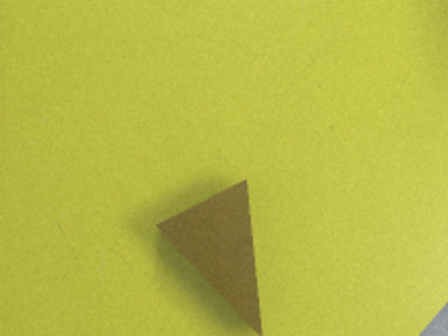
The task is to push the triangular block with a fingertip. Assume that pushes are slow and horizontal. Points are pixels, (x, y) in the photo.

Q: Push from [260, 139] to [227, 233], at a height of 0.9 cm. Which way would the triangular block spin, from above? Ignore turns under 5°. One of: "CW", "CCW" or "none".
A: none
